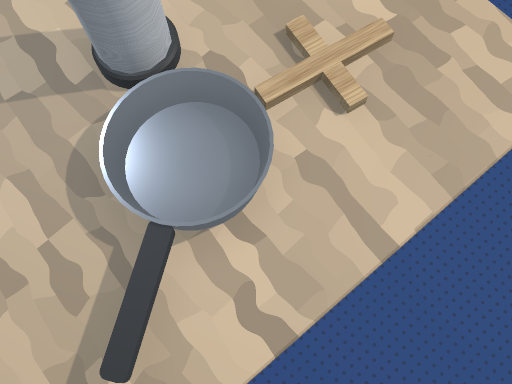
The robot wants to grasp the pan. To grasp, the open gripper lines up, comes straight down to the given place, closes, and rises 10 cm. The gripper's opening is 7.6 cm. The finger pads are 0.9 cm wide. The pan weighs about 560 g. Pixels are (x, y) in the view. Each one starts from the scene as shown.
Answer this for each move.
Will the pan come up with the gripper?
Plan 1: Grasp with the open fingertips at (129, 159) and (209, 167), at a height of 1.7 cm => No
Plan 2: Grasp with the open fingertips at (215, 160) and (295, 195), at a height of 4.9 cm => No
